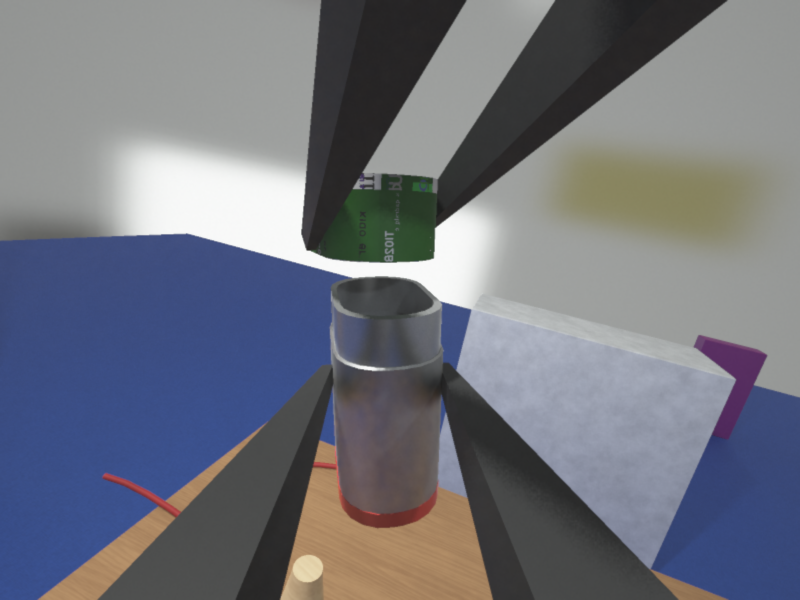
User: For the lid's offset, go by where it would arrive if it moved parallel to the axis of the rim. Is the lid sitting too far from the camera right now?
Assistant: Yes

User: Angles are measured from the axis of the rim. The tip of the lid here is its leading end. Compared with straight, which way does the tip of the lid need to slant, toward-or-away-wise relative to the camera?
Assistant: Away from the camera

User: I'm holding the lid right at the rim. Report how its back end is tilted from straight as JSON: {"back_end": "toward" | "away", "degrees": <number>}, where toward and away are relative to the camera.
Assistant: {"back_end": "away", "degrees": 4}

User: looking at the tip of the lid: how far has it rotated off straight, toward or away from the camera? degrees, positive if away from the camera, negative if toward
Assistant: -4°

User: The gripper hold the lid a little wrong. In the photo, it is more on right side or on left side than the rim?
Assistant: Left side

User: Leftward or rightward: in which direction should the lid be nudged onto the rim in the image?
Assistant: Rightward
